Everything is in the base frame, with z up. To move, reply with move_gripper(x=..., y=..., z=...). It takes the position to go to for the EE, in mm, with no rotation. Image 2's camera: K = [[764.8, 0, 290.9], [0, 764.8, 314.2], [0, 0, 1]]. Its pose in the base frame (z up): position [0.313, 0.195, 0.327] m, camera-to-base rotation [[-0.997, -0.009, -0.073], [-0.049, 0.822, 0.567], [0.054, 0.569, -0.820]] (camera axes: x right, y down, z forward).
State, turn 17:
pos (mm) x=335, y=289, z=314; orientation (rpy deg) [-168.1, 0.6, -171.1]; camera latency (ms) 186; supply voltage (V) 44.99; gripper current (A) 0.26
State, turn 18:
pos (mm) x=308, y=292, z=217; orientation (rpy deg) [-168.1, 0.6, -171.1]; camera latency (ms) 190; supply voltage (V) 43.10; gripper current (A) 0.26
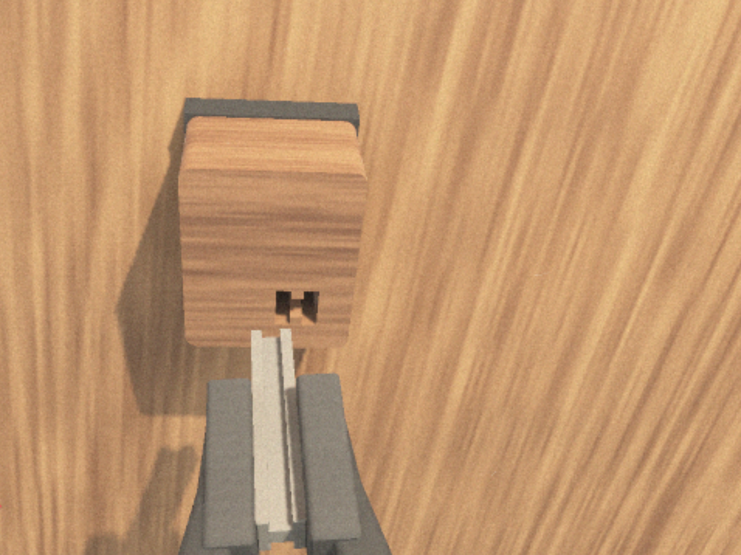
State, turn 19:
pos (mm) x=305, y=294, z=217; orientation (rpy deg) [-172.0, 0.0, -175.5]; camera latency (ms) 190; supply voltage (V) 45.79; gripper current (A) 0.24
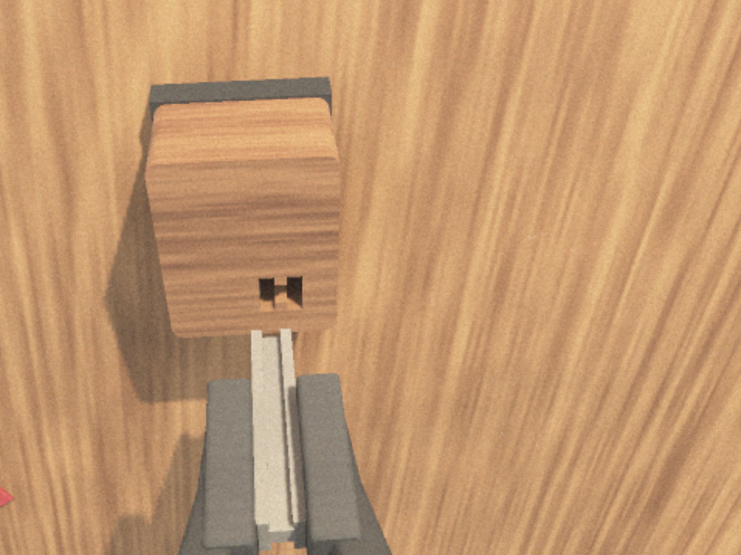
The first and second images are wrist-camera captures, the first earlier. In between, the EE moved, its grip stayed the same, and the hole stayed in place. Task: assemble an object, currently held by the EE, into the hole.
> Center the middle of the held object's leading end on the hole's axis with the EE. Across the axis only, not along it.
move_gripper(x=303, y=290, z=218)
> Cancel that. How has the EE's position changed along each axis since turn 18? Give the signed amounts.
x=-3, y=2, z=0
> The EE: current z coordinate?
217
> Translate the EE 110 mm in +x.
move_gripper(x=415, y=294, z=217)
